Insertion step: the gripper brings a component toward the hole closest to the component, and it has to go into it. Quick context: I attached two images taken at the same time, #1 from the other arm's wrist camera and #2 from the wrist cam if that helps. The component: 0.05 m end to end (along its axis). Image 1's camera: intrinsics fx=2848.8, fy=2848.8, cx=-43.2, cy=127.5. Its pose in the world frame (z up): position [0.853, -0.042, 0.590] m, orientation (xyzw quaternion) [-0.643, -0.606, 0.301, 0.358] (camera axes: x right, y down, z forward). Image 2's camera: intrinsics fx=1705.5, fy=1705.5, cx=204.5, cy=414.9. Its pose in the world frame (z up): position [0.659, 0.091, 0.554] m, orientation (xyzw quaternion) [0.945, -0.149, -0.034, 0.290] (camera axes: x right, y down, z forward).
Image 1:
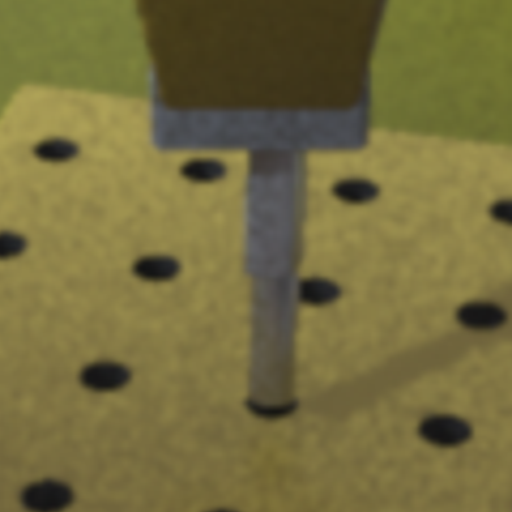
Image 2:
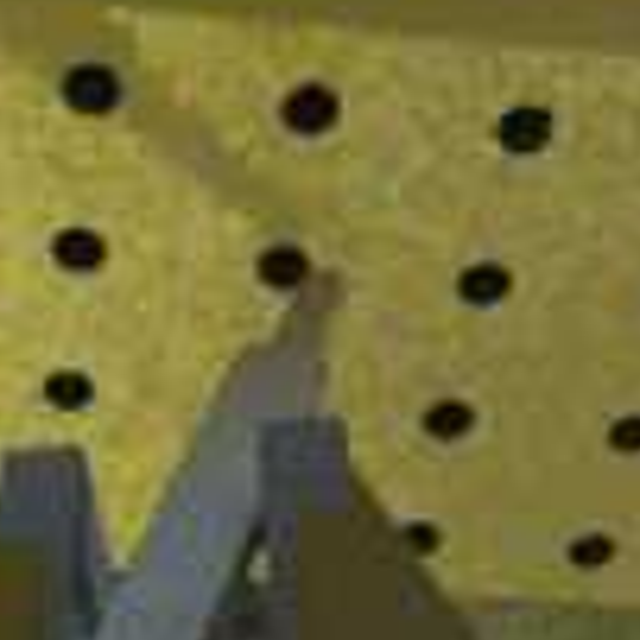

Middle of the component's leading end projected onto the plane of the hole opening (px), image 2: (322, 263)

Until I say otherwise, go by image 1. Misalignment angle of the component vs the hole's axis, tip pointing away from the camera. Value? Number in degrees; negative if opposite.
-19.5

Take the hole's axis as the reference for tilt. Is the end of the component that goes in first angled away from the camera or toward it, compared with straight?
toward
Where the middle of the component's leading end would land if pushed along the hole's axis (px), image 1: (271, 426)
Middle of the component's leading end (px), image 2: (325, 284)

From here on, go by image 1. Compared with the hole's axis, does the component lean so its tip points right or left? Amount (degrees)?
1.2 degrees left

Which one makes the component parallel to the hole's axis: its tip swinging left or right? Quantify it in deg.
1.2 degrees right
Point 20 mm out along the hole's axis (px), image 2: (294, 405)
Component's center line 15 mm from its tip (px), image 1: (275, 244)
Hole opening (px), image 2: (283, 267)
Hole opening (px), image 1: (271, 402)

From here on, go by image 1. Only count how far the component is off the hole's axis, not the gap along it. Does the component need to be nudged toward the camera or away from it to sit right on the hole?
Away from it

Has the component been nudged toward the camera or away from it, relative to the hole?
Toward it
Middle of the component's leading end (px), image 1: (271, 397)
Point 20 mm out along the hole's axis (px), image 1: (272, 231)
